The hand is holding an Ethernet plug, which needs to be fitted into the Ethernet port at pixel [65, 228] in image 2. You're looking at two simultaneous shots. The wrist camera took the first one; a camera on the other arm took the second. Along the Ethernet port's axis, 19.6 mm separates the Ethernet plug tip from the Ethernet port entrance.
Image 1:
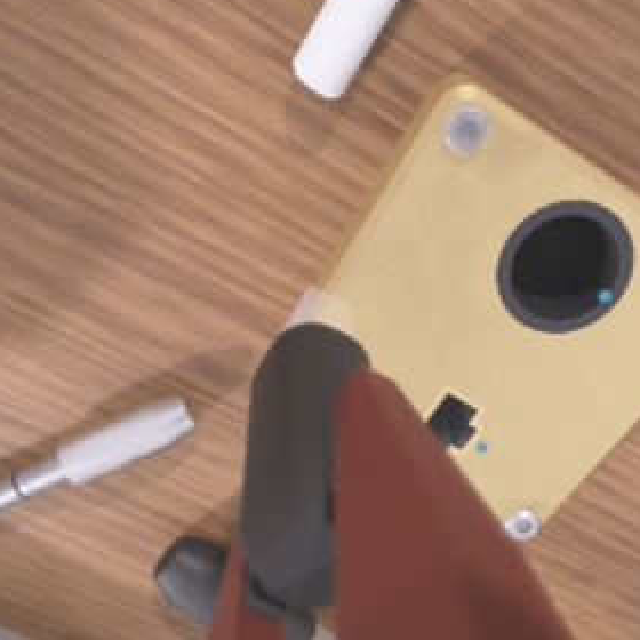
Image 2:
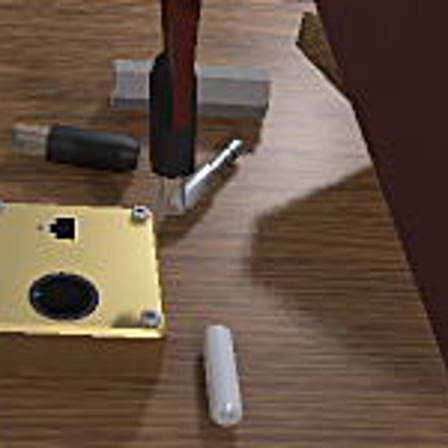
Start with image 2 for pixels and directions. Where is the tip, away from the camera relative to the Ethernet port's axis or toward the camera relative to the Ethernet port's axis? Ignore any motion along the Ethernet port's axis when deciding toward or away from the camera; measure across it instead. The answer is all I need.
toward
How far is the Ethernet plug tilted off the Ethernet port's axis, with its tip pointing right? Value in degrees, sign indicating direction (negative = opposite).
6
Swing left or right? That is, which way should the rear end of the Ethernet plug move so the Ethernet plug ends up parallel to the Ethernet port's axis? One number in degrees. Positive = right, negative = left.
6
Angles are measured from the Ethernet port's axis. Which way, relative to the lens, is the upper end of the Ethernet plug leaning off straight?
Away from the lens
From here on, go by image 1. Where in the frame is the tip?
(309, 326)
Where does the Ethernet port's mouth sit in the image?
(444, 425)
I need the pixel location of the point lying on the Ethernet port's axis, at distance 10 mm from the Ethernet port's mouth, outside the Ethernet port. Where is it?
(449, 453)
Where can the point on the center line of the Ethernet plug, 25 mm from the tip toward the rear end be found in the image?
(311, 418)
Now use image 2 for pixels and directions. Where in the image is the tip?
(172, 205)
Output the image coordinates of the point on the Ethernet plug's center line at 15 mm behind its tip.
(172, 165)
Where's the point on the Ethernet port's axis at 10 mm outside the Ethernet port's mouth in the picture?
(66, 205)
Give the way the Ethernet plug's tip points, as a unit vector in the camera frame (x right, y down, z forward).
[0.05, 0.89, 0.46]
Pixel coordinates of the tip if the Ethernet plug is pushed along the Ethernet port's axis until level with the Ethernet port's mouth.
(166, 253)
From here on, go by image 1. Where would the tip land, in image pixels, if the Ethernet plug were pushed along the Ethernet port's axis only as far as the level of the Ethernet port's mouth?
(315, 282)
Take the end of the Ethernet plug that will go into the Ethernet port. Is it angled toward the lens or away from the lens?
Toward the lens
